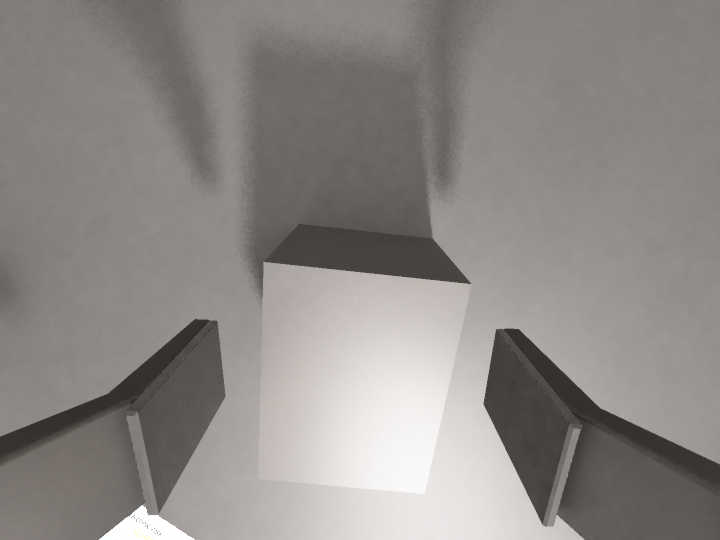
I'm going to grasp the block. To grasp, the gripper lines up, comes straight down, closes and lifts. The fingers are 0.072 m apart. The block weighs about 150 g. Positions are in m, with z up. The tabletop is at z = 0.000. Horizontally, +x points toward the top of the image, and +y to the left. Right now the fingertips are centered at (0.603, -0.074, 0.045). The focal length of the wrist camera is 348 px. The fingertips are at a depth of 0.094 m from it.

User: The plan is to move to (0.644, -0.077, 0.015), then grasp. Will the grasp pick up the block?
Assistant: No.
